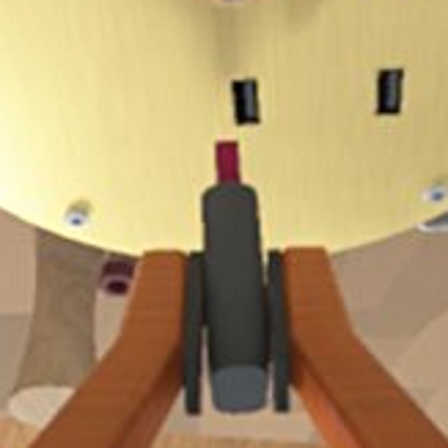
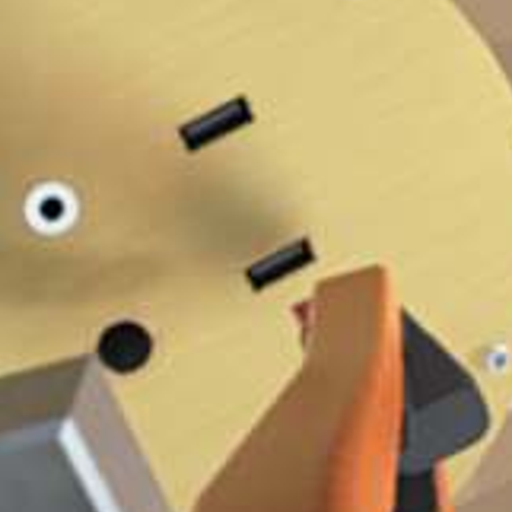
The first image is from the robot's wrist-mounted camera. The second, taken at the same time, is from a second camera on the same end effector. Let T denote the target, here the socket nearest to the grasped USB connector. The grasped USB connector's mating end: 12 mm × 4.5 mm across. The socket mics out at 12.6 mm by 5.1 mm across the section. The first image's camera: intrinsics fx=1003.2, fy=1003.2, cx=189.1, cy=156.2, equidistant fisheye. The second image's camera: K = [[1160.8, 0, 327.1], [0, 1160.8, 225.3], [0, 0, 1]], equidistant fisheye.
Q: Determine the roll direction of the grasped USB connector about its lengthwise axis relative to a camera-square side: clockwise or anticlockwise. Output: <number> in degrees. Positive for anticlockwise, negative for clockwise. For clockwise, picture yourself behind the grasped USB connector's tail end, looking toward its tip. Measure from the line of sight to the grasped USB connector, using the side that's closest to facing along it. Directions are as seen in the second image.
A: -19
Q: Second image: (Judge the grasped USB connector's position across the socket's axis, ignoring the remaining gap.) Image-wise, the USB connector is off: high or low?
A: Low
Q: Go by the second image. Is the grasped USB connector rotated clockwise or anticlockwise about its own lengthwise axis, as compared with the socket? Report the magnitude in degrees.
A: 3° clockwise
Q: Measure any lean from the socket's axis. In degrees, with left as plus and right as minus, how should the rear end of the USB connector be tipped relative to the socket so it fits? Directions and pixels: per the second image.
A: -3°
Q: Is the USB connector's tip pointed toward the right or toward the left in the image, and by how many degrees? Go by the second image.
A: Toward the right, 3°
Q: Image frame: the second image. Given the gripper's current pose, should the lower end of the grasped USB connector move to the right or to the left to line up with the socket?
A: left
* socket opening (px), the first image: (245, 102)
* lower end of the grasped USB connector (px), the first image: (227, 162)
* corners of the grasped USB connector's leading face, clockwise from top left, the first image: (213, 140), (238, 138), (239, 184), (215, 185)
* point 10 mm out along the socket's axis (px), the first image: (248, 140)
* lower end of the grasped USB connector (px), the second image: (326, 302)
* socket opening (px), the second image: (280, 264)
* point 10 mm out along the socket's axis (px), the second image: (298, 283)
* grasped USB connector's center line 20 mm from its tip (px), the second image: (366, 347)
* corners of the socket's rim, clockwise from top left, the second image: (242, 269), (306, 235), (317, 260), (253, 294)
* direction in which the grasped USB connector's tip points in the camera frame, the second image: [-0.30, -0.28, 0.91]
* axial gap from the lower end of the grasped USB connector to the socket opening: 12.8 mm
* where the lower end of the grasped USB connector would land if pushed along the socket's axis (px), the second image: (301, 278)
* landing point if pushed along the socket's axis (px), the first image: (225, 113)
